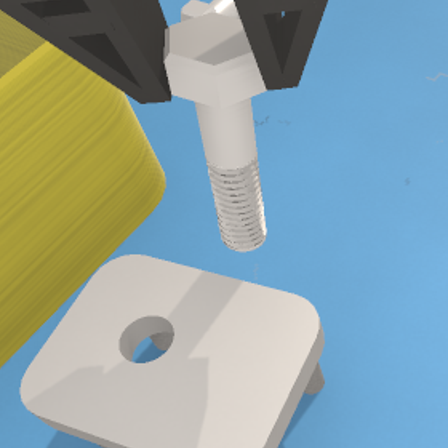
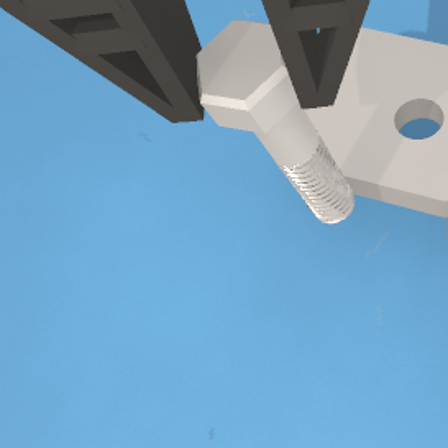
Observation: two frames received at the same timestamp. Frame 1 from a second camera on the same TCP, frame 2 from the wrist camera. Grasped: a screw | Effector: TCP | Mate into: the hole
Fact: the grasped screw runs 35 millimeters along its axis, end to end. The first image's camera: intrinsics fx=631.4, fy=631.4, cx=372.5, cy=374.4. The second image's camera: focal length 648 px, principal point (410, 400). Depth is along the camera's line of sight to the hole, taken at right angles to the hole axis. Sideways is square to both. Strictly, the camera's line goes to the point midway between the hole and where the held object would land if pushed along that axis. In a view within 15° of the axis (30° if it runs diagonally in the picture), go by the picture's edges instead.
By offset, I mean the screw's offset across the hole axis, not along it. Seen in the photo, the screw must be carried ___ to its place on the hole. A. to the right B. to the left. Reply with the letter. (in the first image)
B
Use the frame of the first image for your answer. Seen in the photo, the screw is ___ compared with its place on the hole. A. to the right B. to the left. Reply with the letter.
A
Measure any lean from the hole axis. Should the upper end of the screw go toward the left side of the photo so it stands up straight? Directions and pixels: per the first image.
Yes
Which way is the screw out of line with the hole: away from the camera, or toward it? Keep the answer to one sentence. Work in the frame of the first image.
It is out of line away from the camera.
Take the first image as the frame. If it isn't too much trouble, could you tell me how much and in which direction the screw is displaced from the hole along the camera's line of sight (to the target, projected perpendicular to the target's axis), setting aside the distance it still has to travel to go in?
9 mm away from the camera
